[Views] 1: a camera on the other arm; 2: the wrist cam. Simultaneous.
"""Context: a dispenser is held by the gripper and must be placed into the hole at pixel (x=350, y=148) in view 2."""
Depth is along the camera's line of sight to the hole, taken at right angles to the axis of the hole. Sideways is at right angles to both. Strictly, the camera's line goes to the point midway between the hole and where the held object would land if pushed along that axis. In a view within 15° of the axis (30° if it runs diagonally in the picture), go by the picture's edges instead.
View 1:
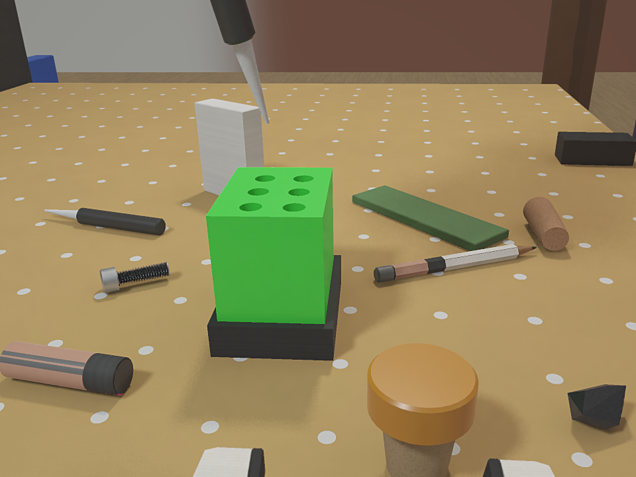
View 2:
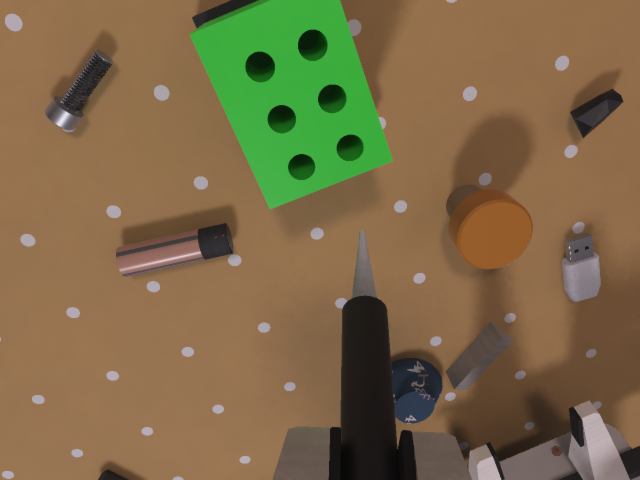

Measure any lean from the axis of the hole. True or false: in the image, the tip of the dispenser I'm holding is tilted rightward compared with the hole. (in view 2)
True
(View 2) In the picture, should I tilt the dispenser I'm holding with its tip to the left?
Yes
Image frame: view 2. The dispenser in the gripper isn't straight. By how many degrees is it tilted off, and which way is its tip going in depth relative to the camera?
9°, tip toward the camera
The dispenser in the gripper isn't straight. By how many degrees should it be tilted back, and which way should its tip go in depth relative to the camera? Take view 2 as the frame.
9°, tip away from the camera
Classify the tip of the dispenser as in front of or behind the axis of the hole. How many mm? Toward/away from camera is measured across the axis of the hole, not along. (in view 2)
Behind, 11.4 mm
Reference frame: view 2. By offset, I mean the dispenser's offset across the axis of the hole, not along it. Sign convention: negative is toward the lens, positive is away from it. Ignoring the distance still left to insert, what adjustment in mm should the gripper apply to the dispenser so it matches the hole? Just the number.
-11.4
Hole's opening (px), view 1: (294, 207)
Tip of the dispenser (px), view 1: (267, 123)
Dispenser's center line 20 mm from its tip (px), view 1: (249, 67)
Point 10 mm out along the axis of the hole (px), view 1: (292, 182)
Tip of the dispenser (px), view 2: (362, 231)
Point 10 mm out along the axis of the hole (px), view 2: (355, 157)
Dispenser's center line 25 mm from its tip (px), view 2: (364, 296)
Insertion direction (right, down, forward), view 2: [-0.10, -0.42, 0.90]
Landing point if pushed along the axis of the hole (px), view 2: (344, 186)
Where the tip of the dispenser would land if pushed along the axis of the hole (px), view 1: (273, 219)
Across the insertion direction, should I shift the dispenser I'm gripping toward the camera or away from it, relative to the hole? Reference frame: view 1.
I should shift it away from the camera.
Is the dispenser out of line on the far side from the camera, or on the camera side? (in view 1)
On the camera side, 10.7 mm.
